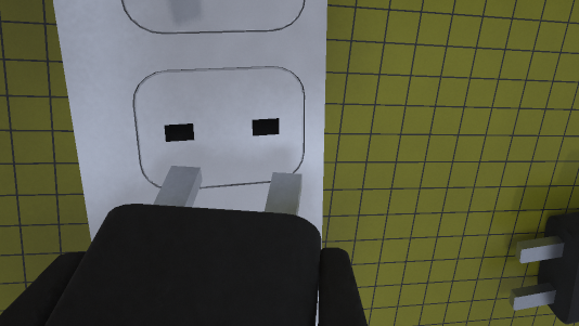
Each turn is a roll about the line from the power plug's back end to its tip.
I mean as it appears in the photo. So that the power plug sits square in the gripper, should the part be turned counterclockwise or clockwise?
counterclockwise
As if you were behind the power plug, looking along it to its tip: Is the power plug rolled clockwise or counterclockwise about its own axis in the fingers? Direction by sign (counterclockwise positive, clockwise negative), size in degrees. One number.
-2.4
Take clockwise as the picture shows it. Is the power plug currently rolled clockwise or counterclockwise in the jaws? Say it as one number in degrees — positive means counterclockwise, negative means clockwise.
-2.4
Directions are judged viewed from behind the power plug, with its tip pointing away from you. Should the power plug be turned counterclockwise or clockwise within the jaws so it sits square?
counterclockwise
